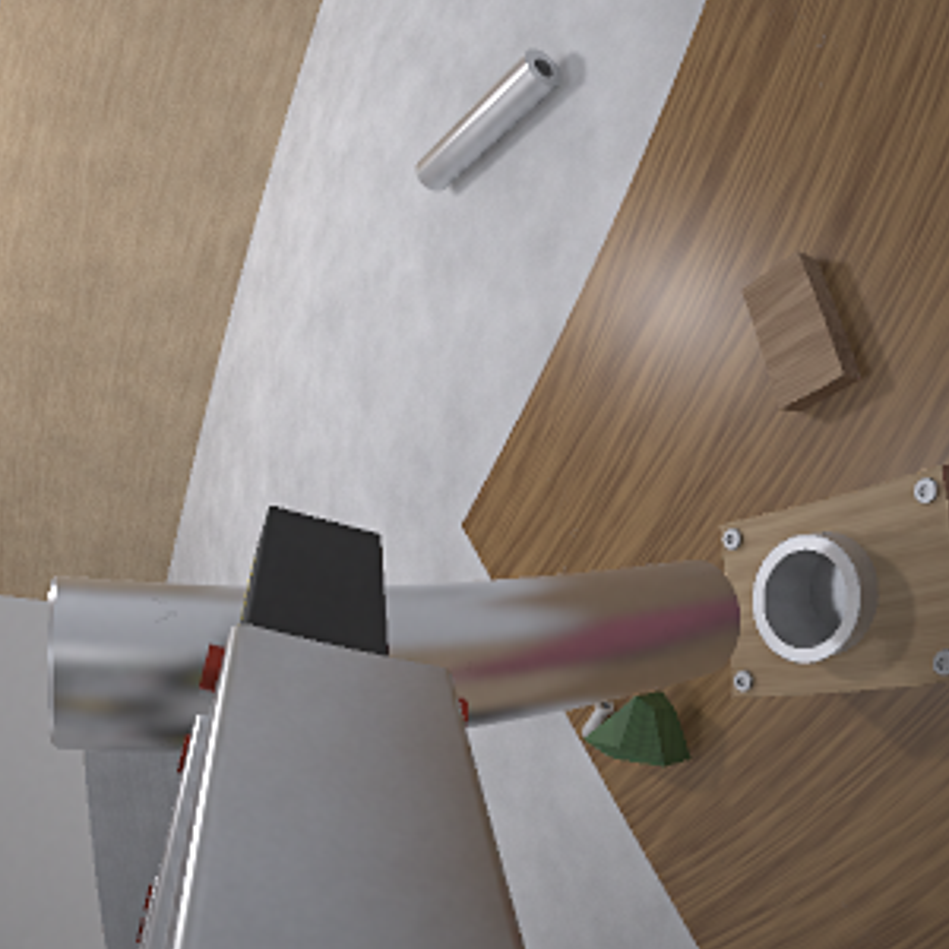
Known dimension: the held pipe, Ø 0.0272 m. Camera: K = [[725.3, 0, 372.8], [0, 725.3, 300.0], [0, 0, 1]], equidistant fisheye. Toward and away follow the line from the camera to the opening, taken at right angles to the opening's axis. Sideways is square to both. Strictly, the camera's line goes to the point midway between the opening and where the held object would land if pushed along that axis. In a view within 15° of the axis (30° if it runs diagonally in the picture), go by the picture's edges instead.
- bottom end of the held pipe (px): (694, 618)
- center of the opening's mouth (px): (803, 599)
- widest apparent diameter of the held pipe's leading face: 116 px
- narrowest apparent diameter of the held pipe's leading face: 86 px
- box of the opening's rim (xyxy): [763, 549, 846, 649]
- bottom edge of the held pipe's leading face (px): (702, 675)
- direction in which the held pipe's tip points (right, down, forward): [0.92, 0.13, 0.37]
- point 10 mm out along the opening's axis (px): (784, 604)
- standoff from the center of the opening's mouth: 47 mm
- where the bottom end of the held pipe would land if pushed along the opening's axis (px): (800, 596)
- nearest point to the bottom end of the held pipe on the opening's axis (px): (698, 622)
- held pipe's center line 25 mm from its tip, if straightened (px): (617, 631)
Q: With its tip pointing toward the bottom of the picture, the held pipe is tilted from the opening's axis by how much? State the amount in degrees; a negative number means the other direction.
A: -1
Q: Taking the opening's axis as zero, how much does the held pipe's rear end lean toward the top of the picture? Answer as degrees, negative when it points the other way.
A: -1
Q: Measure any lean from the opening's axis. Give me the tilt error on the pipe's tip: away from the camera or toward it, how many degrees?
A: Toward the camera, 3°
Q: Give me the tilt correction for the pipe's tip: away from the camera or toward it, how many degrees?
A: Away from the camera, 3°
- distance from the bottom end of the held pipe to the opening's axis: 1 mm
